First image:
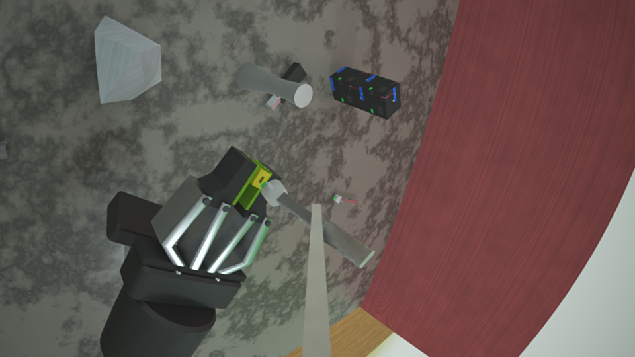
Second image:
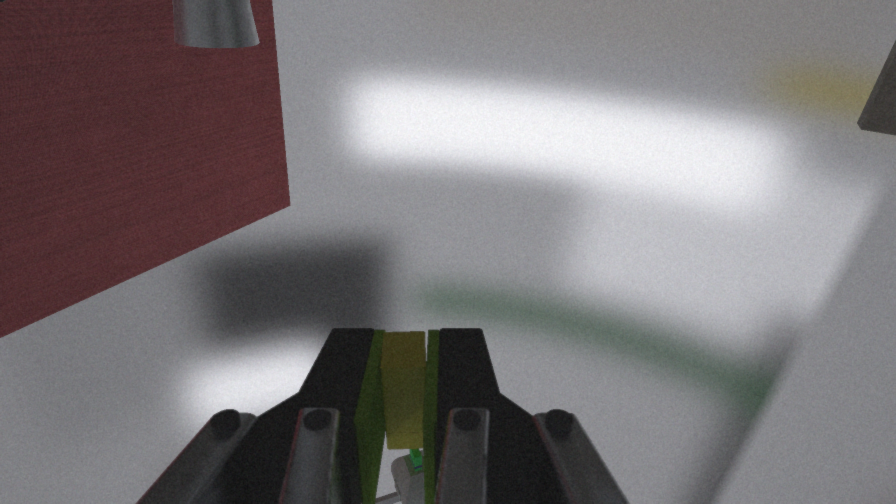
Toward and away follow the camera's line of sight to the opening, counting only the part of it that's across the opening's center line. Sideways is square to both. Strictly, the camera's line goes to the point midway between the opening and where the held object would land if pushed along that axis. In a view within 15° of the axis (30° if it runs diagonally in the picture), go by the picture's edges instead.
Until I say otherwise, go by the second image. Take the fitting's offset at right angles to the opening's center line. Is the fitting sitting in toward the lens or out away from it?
in
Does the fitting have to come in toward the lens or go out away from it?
out
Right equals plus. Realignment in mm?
-1.5 mm
